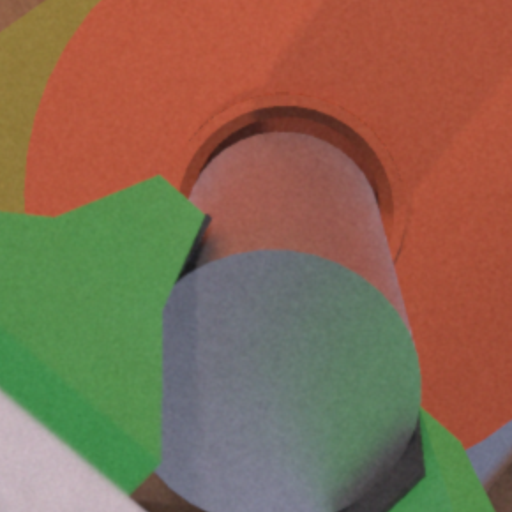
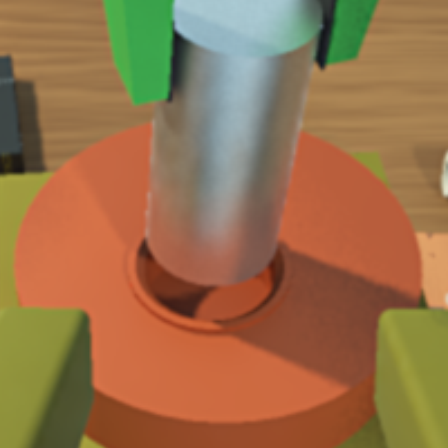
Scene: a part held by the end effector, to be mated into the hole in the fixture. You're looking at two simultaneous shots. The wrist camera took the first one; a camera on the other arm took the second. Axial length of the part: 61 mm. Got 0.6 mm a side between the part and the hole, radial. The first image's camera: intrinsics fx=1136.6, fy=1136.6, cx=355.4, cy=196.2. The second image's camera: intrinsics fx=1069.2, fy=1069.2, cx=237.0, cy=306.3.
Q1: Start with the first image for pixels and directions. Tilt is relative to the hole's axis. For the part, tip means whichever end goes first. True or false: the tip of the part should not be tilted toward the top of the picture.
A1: True
